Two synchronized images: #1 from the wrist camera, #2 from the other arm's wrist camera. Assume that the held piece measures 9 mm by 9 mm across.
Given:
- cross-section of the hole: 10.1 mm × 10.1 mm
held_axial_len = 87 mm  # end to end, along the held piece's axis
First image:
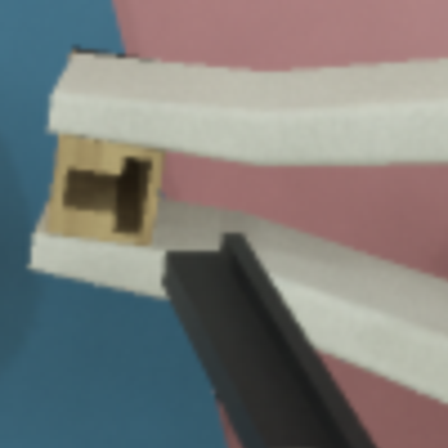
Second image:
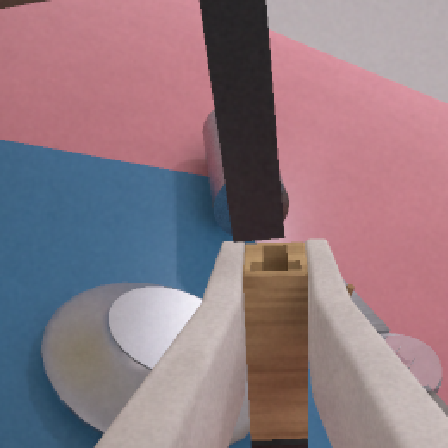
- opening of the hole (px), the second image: (275, 257)
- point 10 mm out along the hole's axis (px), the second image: (273, 213)
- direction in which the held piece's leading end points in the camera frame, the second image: [0.06, 0.82, 0.56]
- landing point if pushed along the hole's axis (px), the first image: (195, 227)
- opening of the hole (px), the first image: (105, 193)
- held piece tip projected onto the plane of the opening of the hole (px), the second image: (260, 289)
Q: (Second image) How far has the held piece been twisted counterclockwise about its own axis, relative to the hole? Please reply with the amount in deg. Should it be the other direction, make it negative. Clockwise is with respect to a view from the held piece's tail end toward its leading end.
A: 3
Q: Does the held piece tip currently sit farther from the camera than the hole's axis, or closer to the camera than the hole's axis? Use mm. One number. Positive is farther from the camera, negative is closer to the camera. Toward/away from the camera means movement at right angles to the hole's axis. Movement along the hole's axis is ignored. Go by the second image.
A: -11.5
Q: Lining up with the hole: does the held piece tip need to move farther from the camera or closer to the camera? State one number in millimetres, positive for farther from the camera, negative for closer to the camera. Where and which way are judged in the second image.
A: 11.5
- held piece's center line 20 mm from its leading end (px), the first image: (244, 346)
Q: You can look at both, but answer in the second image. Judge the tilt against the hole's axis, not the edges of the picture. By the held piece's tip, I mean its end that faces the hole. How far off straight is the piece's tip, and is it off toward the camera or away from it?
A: 12°, away from the camera
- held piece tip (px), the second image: (258, 225)
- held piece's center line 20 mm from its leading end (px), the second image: (247, 129)
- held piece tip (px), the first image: (200, 266)
